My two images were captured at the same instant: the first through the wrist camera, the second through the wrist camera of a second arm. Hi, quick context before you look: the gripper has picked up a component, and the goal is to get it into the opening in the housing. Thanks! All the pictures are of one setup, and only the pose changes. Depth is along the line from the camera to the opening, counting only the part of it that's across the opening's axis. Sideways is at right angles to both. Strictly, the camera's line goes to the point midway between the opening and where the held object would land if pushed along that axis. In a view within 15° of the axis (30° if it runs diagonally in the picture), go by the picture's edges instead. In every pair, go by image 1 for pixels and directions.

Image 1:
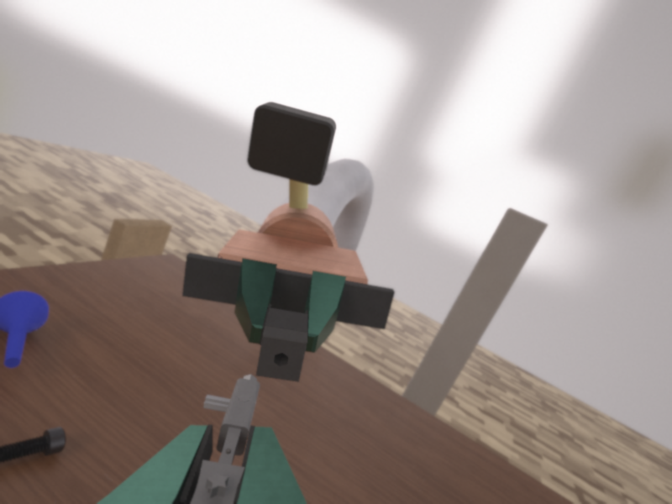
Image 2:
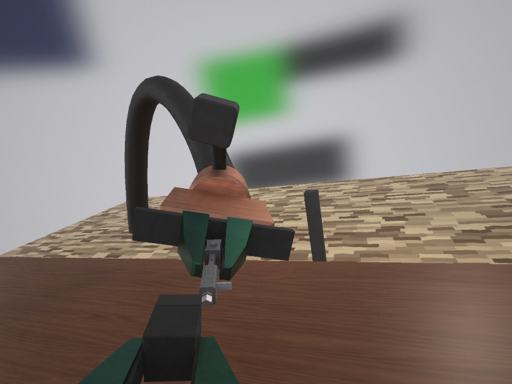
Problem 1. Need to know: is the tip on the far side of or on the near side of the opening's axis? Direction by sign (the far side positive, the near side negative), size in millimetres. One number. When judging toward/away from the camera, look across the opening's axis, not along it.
3
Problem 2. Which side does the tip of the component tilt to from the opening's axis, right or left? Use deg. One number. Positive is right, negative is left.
1
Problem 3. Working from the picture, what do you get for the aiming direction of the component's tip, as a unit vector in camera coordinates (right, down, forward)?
[-0.04, -0.25, 0.97]
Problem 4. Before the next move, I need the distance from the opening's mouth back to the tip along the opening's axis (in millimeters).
10

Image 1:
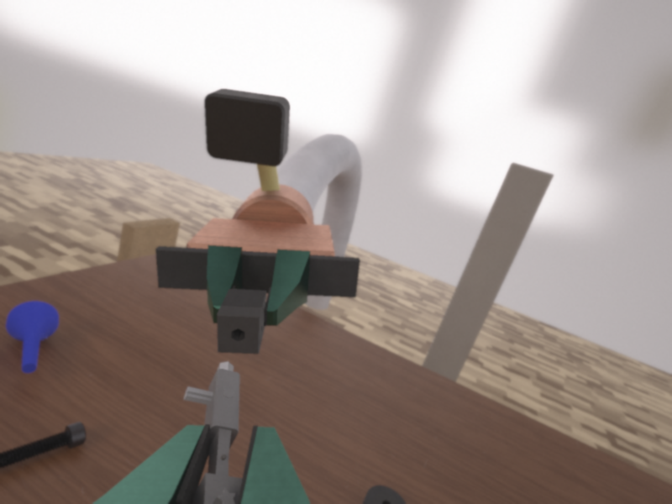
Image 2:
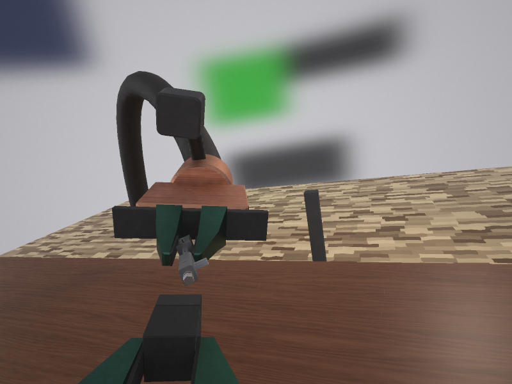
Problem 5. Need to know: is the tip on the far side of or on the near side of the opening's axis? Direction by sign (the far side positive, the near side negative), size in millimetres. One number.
-1
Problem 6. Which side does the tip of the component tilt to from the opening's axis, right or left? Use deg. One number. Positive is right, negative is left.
-10
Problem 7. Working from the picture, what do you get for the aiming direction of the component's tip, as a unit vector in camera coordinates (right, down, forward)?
[-0.19, -0.43, 0.88]
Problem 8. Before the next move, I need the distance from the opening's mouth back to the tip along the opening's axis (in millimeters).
22

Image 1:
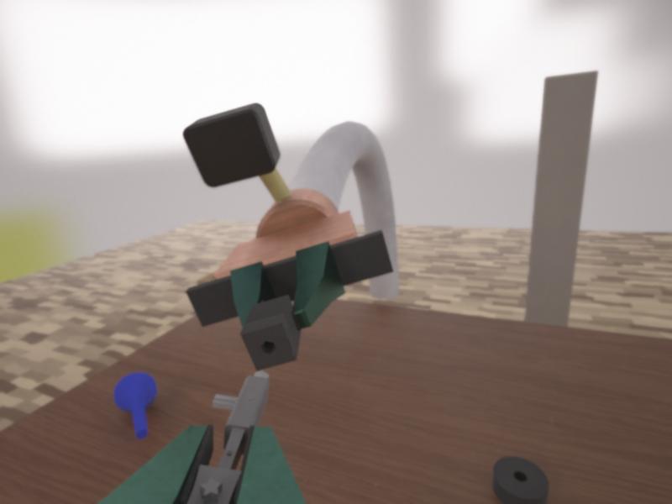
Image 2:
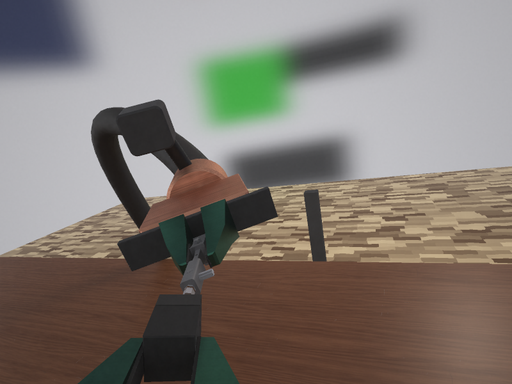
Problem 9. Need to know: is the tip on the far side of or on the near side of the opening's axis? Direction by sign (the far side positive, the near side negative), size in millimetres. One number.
2
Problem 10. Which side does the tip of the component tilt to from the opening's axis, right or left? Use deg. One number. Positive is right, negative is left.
3
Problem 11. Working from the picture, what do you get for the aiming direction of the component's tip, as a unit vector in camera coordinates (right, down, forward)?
[0.05, -0.30, 0.95]
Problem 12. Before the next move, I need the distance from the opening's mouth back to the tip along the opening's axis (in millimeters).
14

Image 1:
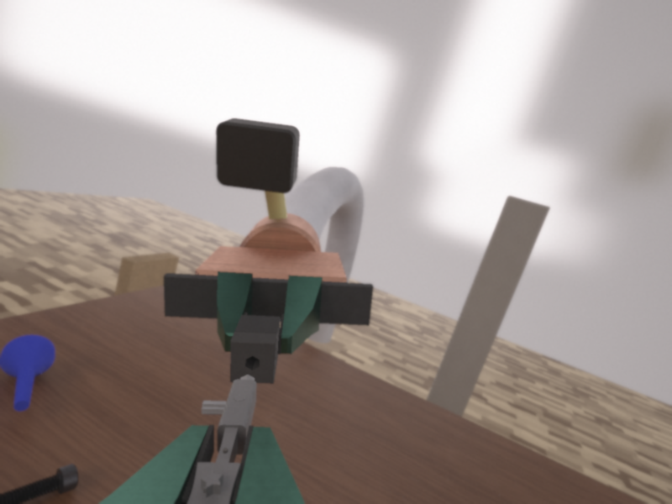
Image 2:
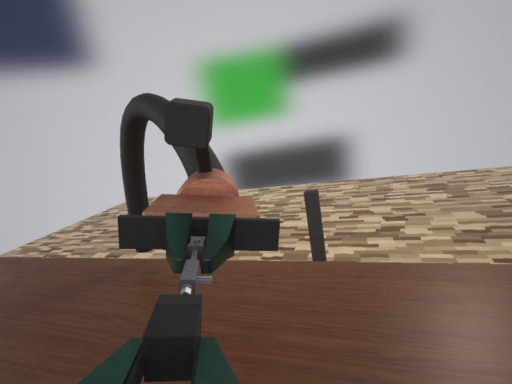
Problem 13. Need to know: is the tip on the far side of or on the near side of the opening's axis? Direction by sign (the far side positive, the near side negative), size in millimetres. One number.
0
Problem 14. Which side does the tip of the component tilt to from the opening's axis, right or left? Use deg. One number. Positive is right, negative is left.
0
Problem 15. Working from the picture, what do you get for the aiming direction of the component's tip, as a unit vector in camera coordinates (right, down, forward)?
[-0.06, -0.24, 0.97]
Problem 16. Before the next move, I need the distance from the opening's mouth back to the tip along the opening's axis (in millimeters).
11

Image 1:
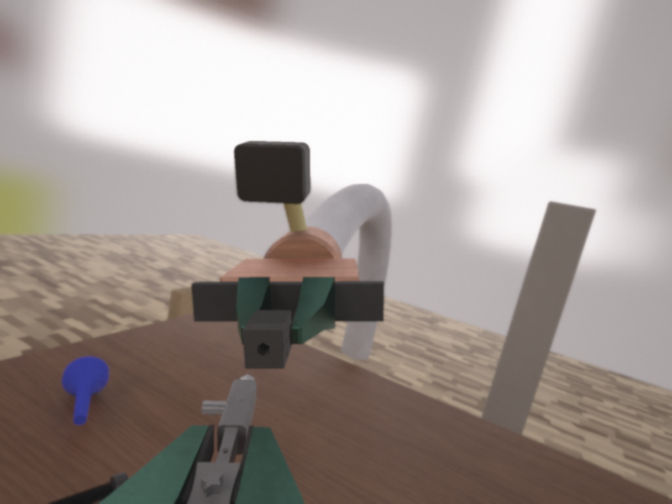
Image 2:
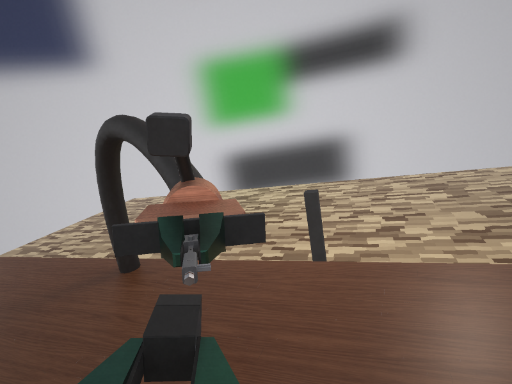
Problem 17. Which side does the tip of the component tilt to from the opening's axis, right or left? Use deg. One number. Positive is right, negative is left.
-6
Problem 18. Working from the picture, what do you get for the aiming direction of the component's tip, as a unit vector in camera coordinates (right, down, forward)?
[-0.06, -0.24, 0.97]
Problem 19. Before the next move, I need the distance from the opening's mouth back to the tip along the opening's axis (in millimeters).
25

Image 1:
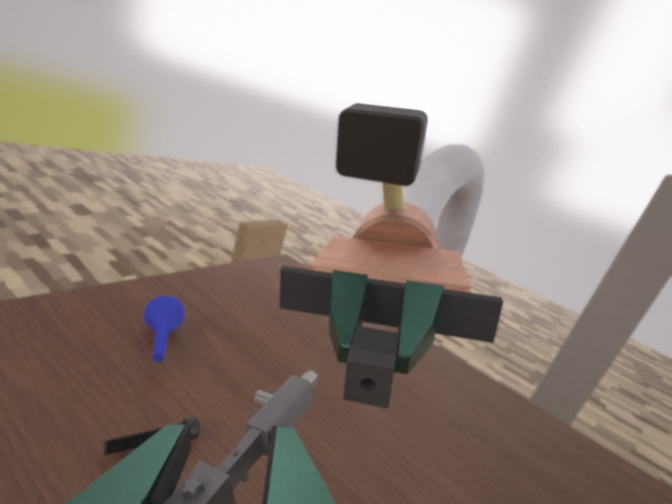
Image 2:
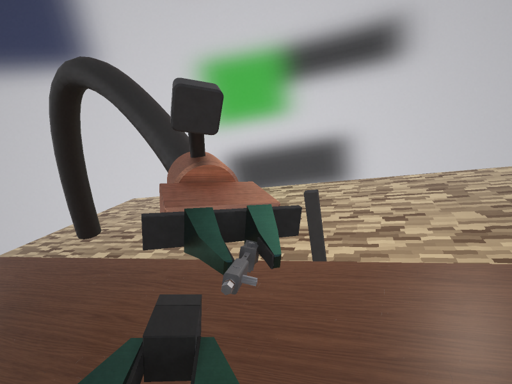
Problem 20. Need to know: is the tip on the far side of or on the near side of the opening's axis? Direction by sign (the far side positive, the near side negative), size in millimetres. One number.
-2
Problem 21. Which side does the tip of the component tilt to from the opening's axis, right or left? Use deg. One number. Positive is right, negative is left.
15
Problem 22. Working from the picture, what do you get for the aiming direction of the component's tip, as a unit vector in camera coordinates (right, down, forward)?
[0.48, -0.35, 0.81]
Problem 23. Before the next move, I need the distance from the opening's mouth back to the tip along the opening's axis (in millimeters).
8
